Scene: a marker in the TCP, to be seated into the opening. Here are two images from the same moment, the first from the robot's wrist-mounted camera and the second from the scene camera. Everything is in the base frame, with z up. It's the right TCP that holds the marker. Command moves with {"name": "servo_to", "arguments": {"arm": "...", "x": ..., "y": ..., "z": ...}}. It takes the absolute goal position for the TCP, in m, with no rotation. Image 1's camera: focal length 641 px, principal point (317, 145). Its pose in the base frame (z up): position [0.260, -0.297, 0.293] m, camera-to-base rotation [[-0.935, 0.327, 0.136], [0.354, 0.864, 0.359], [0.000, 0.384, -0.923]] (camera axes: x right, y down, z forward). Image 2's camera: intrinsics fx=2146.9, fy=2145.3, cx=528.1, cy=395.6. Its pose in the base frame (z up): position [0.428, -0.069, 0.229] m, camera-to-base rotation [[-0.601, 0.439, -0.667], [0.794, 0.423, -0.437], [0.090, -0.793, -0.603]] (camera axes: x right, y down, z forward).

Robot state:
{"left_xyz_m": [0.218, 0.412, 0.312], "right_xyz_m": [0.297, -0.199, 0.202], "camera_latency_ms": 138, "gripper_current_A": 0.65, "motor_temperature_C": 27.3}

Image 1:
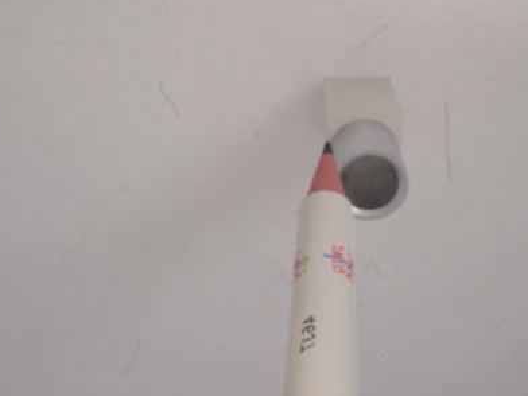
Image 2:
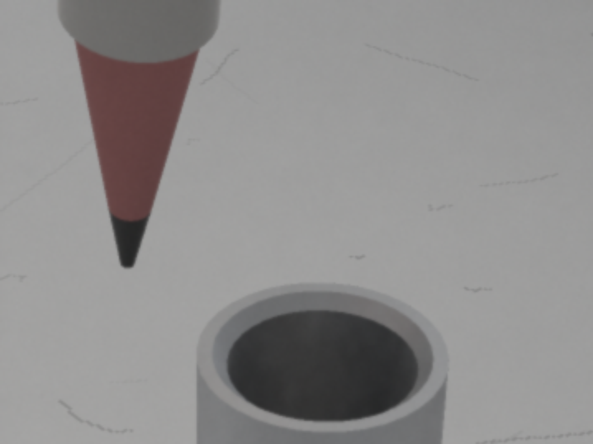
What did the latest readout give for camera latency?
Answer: 138 ms
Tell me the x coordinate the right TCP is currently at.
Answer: 0.297
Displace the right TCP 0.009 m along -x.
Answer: {"name": "servo_to", "arguments": {"arm": "right", "x": 0.288, "y": -0.199, "z": 0.202}}
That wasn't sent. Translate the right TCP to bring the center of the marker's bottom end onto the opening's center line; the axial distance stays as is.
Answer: {"name": "servo_to", "arguments": {"arm": "right", "x": 0.289, "y": -0.176, "z": 0.202}}
